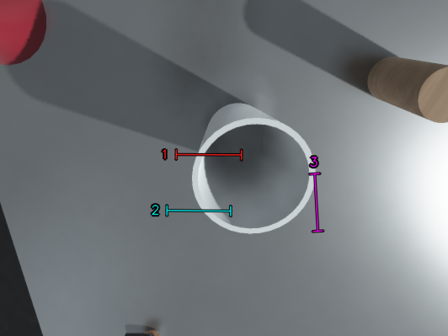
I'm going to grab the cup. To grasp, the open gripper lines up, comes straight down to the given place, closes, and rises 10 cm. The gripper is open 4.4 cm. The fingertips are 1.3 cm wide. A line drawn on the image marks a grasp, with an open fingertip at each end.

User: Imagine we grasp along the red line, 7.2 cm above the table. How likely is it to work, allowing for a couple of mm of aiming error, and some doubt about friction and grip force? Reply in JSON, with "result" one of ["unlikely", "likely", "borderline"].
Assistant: {"result": "likely"}
